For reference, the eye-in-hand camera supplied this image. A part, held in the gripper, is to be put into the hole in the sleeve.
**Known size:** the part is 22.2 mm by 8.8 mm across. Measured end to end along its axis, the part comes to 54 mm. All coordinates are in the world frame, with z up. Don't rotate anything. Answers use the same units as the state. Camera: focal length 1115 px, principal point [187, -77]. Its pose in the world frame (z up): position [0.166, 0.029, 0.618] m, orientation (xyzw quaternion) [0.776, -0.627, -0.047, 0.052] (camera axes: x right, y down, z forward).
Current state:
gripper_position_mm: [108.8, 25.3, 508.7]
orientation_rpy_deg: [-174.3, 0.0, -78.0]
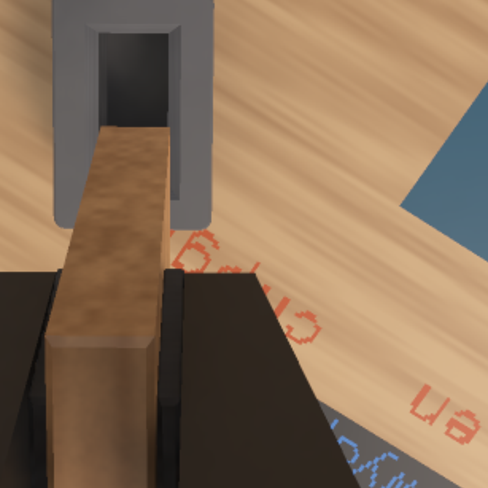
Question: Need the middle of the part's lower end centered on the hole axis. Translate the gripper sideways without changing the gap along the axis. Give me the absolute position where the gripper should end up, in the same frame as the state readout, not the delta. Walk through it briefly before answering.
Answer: Now at [108.8, 25.3, 508.7]
Move by [3.1, 2.8, 0.0]
x: 108.8 + 3.1 = 111.9
y: 25.3 + 2.8 = 28.1
z: 508.7 + 0.0 = 508.7
=> [111.9, 28.1, 508.7]
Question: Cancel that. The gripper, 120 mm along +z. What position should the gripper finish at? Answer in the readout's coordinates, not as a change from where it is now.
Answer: [108.8, 25.3, 628.7]
